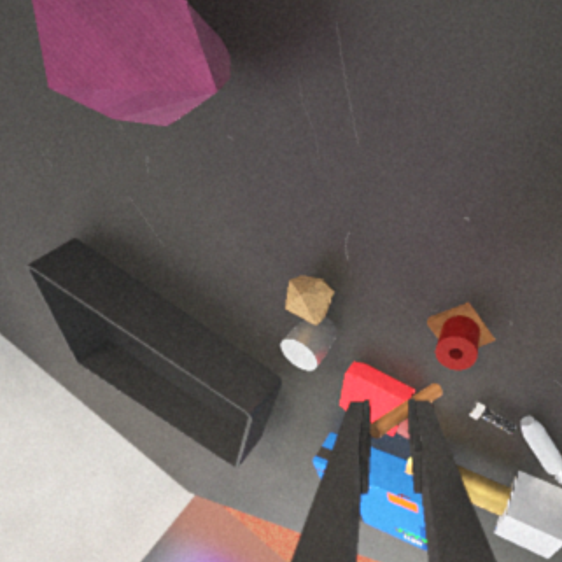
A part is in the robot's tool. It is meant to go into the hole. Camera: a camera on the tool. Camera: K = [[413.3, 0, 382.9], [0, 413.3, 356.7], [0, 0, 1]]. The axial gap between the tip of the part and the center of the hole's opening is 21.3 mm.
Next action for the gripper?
Tilt the part's back end 29° right and 6° to the far side, pivoting on its tip. Shift the part 4 mm right. Then slide it straight in.
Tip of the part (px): (436, 390)
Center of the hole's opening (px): (456, 353)
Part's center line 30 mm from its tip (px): (374, 430)
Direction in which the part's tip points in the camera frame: [0.68, -0.34, 0.65]
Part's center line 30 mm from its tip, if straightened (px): (418, 460)
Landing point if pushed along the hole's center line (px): (445, 352)
